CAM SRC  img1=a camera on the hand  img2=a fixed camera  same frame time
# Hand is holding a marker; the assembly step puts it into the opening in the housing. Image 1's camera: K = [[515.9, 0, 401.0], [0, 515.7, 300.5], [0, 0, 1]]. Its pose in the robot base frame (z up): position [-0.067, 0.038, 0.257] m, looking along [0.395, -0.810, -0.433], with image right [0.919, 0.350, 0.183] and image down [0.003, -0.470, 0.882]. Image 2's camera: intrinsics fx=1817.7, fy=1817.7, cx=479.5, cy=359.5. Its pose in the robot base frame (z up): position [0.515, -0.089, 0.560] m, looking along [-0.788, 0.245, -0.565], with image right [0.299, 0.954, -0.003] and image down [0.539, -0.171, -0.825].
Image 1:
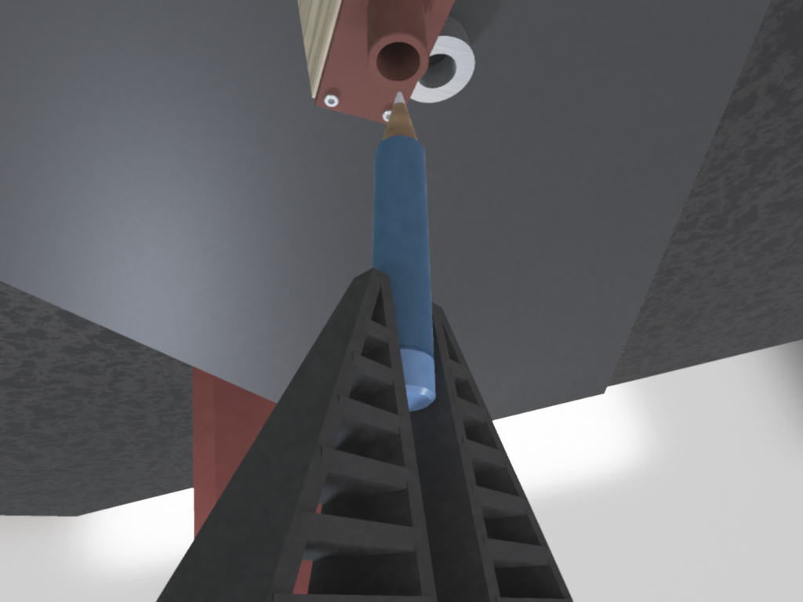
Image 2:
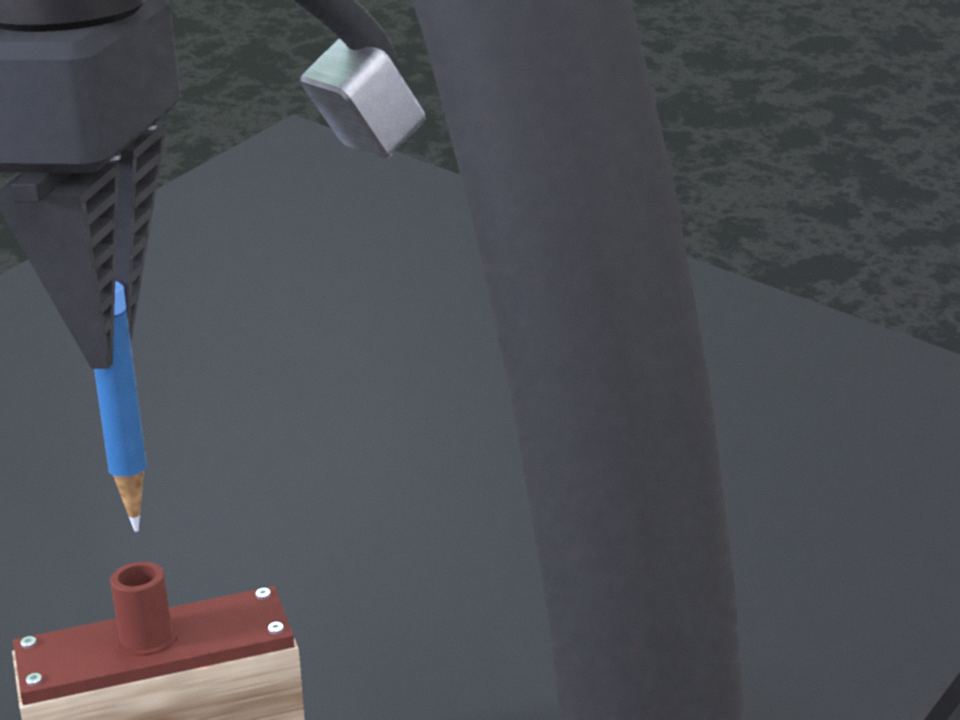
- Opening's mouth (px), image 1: [398, 62]
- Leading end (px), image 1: [399, 93]
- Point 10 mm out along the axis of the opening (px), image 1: [399, 83]
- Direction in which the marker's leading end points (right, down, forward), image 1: [-0.01, -0.86, 0.51]
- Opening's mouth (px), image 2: [137, 575]
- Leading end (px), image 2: [136, 530]
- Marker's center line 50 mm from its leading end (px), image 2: [119, 405]
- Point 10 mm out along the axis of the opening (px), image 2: [133, 552]
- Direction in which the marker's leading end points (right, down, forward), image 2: [0.05, 0.92, 0.40]
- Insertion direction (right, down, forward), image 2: [0.05, 0.90, 0.44]
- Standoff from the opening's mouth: 18 mm
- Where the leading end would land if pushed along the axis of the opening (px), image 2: [142, 572]
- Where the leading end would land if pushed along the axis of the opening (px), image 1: [397, 54]

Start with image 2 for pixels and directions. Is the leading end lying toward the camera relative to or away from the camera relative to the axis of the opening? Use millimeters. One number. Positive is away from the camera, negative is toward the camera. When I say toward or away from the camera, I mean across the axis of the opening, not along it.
1

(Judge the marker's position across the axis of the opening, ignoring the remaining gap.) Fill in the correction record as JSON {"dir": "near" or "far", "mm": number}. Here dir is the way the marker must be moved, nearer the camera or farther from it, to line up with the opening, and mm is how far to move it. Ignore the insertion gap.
{"dir": "near", "mm": 1}

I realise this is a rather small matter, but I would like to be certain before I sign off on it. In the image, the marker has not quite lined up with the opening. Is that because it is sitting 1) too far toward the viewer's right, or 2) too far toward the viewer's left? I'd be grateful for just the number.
1

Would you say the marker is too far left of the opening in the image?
No

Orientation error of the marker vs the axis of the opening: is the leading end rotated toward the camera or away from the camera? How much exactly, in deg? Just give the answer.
Toward, 3 degrees

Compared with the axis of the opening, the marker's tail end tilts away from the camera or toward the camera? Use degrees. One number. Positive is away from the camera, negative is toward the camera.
3
